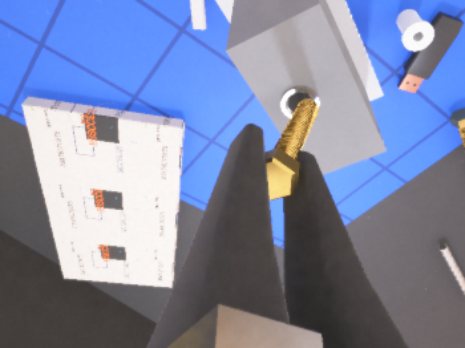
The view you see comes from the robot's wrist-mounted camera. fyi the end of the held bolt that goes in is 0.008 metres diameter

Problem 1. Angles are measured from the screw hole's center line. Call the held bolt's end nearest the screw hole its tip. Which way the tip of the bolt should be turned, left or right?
It should be turned to the left.

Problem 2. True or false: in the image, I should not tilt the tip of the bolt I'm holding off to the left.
False

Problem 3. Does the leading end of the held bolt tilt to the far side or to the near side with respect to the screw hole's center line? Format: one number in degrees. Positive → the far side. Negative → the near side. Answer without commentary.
+13

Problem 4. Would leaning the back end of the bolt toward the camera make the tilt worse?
Yes
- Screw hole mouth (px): (300, 104)
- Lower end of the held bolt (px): (308, 108)
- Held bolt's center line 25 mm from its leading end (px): (293, 138)
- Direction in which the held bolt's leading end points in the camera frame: [0.26, -0.48, 0.84]
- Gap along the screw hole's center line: 2.6 mm
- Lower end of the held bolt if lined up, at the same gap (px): (300, 108)
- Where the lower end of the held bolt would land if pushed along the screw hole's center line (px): (308, 104)
